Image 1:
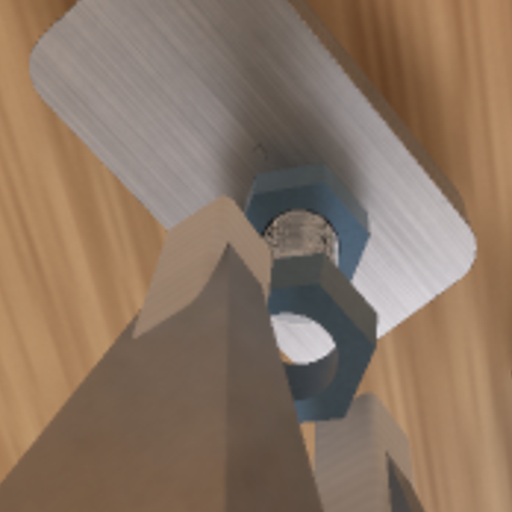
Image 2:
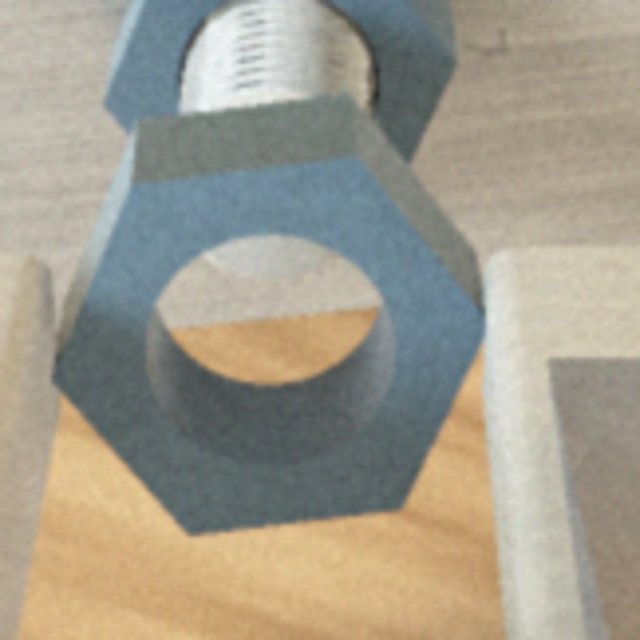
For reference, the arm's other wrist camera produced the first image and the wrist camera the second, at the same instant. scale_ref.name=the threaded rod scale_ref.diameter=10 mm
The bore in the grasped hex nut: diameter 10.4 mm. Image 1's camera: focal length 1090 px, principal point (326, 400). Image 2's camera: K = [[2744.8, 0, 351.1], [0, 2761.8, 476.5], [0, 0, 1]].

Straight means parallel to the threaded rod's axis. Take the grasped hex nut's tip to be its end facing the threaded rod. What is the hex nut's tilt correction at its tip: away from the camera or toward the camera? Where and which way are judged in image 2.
The tip needs 4° toward the camera.
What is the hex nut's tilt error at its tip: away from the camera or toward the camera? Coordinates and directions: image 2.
The tip is off by 4° away from the camera.
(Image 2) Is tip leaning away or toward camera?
away
